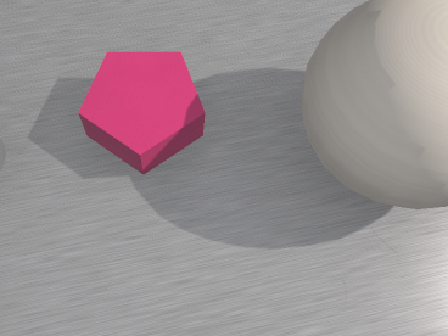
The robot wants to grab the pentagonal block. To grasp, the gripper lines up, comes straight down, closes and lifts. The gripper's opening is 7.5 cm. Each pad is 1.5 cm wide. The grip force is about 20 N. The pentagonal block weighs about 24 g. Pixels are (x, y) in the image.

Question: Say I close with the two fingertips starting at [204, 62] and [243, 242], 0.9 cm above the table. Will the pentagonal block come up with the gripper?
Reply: No.
